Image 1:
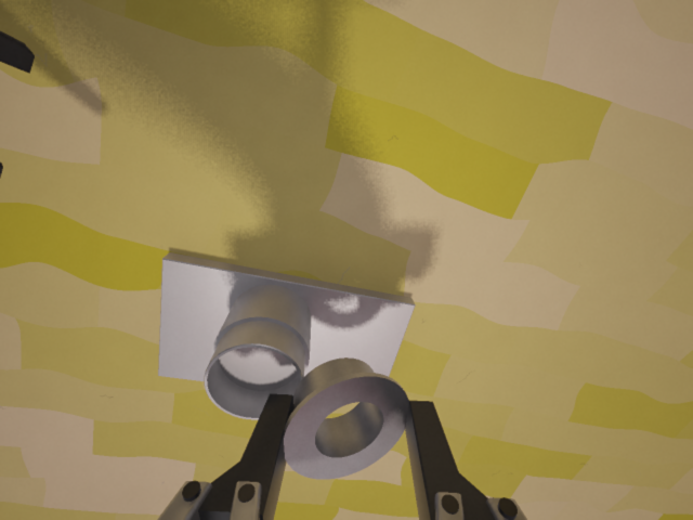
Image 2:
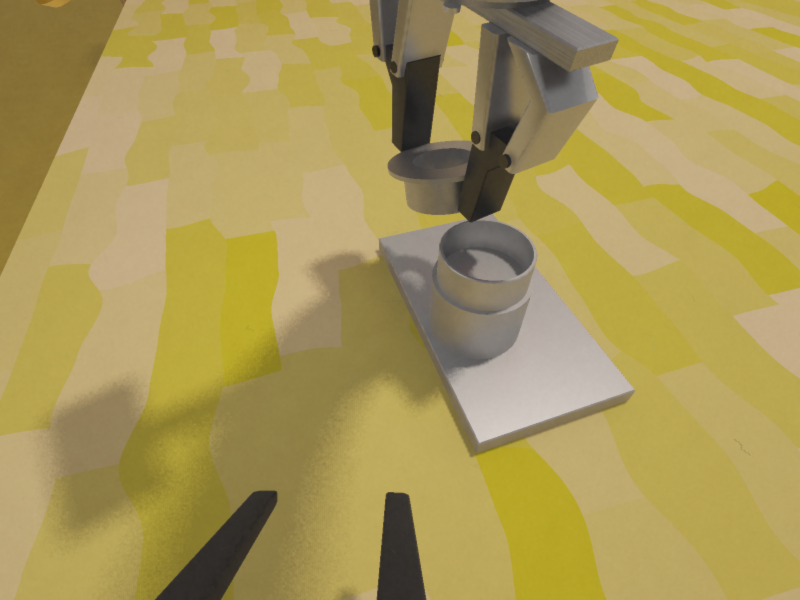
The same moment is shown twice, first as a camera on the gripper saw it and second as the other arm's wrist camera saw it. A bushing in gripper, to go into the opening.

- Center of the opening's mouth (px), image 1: (254, 384)
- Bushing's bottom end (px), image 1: (336, 393)
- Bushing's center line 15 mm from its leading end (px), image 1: (347, 423)
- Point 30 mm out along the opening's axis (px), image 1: (236, 452)
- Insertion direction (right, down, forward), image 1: [-0.08, -0.38, 0.92]
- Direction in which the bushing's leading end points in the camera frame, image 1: [-0.31, -0.36, 0.88]
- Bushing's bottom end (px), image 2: (445, 197)
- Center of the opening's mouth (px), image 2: (487, 248)
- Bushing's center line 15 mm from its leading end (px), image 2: (443, 165)
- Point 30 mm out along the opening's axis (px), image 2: (499, 186)
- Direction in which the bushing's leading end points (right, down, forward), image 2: [0.13, 0.81, 0.58]
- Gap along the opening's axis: 4.5 mm
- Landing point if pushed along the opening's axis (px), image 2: (445, 205)
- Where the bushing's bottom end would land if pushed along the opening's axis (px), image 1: (335, 385)
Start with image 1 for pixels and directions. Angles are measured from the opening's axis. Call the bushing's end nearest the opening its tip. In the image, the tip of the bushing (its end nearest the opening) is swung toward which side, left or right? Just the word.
left
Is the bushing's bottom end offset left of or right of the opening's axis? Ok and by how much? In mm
Right, 34.0 mm
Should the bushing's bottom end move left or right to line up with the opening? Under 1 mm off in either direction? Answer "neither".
Left
